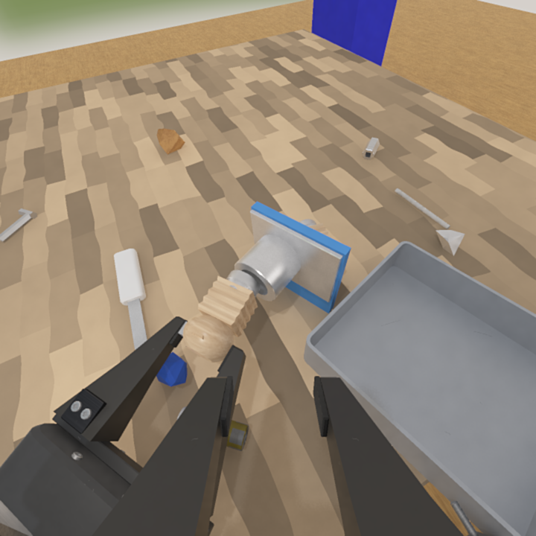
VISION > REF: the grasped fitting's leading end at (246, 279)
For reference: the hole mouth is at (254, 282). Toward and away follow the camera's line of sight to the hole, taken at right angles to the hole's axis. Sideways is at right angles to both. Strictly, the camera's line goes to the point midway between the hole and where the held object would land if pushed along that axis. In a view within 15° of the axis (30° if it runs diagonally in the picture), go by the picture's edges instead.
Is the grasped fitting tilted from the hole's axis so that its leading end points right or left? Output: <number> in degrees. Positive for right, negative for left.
-11
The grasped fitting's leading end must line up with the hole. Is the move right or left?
right
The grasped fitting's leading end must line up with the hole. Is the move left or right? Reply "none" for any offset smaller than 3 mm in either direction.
right
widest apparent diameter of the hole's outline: 35 px
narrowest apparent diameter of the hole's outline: 13 px
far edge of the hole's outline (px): (249, 286)
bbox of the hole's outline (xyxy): [240, 269, 267, 294]
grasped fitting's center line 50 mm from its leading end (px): (207, 340)
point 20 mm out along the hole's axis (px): (235, 302)
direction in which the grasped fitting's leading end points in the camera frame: [0.47, -0.78, 0.42]
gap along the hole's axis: 2.3 mm
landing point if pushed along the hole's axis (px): (248, 277)
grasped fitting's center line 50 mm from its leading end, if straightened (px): (196, 331)
